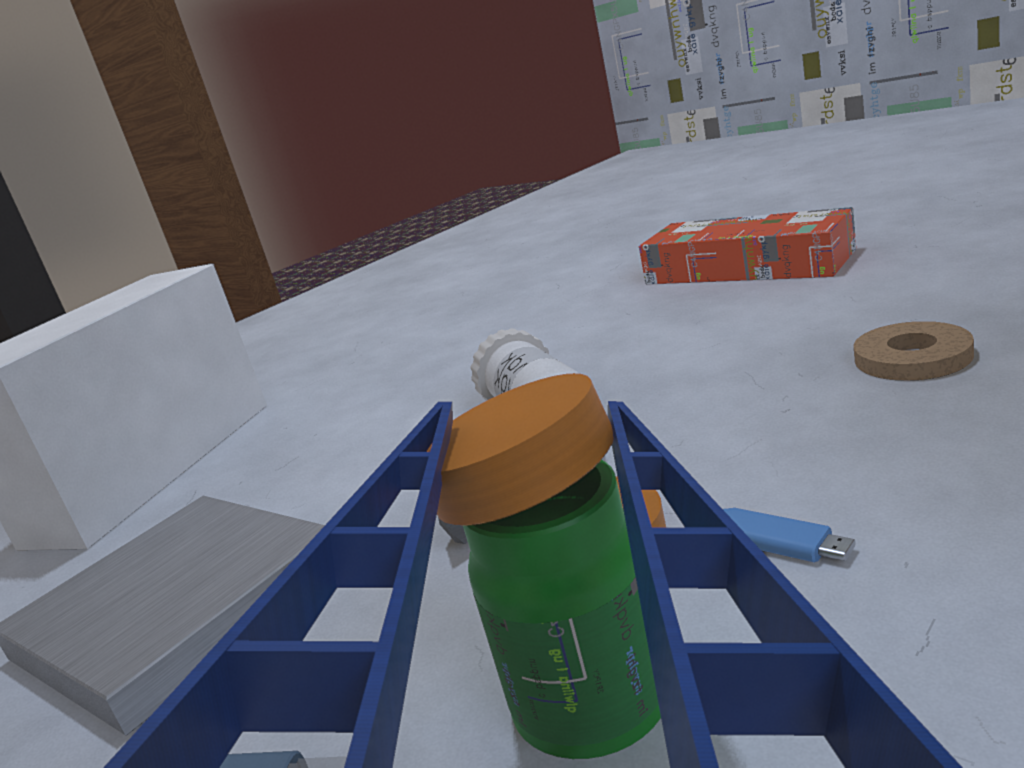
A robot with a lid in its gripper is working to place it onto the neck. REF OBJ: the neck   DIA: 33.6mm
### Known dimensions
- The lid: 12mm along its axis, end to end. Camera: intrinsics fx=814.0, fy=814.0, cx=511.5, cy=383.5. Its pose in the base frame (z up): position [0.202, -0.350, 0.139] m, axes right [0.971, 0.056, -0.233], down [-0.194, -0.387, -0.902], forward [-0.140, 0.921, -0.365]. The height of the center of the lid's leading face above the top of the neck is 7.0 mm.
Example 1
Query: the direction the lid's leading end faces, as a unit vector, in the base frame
[0.20, -0.10, -0.97]
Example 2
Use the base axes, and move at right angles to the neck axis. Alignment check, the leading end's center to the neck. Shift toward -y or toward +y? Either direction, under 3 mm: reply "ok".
+y
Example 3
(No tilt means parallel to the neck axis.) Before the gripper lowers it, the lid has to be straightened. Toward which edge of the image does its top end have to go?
Right
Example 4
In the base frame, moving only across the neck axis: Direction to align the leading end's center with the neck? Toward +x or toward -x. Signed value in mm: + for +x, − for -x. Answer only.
0.6
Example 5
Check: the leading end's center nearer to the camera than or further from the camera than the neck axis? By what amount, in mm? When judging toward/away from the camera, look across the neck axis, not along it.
Nearer, 4.1 mm
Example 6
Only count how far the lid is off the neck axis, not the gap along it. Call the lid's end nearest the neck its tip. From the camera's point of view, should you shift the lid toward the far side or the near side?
The far side
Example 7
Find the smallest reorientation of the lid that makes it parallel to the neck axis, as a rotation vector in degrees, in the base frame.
[6, 12, 0]
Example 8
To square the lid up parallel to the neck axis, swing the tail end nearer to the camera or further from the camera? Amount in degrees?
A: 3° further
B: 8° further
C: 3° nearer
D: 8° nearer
D
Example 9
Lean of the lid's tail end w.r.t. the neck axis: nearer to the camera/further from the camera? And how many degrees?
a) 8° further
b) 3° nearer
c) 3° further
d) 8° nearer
a
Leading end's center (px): (524, 470)
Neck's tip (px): (536, 489)
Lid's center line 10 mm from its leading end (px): (503, 427)
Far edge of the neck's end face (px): (527, 455)
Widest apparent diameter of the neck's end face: 154 px
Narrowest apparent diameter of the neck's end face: 76 px
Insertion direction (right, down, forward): [0.23, 0.90, 0.36]
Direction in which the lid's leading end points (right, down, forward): [0.42, 0.88, 0.23]
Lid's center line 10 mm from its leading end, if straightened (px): (513, 426)
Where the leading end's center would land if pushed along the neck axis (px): (532, 500)
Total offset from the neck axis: 4.3 mm
